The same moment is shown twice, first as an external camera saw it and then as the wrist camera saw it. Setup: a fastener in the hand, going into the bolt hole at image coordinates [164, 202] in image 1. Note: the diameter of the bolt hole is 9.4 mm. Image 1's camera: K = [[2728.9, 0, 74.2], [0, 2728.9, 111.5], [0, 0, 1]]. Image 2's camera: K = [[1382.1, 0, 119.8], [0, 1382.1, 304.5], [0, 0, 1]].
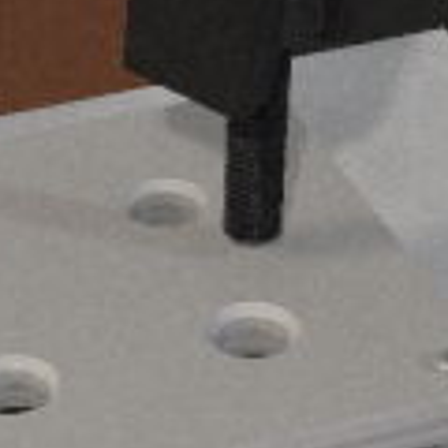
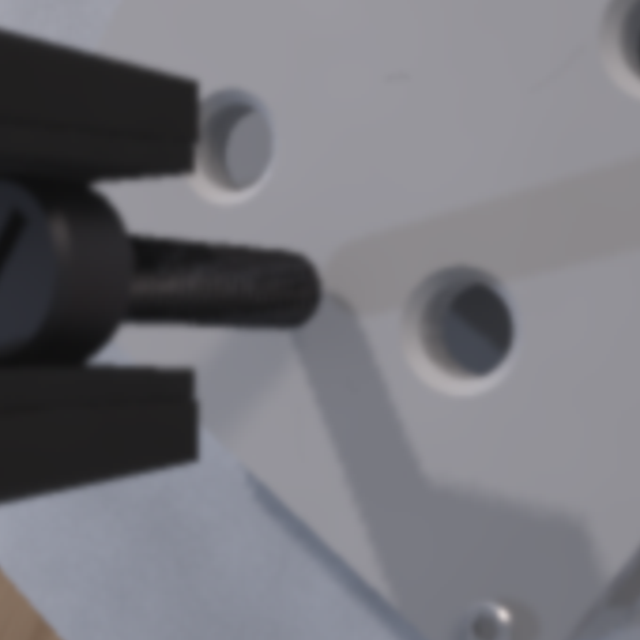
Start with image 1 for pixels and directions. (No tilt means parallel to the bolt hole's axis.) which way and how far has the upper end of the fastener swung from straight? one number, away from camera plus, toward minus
-3.6°
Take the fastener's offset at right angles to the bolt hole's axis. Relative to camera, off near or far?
Near
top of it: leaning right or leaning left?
right
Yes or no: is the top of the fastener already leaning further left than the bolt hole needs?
no
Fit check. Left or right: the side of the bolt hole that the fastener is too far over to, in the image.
Right
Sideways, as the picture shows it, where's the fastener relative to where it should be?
Too far right
